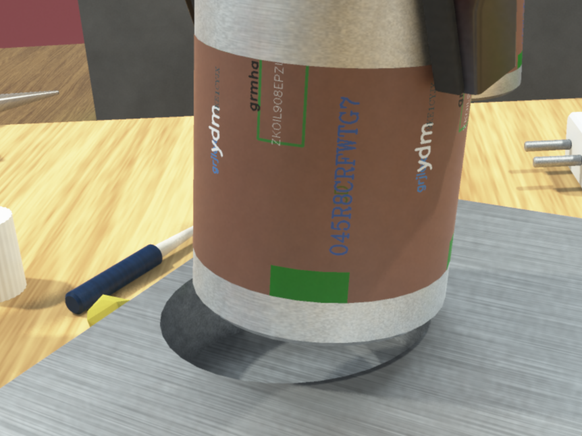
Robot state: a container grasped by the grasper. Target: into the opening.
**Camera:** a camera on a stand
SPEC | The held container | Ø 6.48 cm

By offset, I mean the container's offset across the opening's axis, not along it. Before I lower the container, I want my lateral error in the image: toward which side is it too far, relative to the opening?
The right.

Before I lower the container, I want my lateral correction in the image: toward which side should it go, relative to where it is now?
The left.

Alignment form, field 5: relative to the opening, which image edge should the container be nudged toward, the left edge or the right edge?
Left edge

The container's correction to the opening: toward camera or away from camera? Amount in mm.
Away from camera, 5.7 mm.

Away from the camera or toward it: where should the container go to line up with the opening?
Away from it

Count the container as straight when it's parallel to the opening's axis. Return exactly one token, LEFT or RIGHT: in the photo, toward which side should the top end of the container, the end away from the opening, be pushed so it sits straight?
LEFT
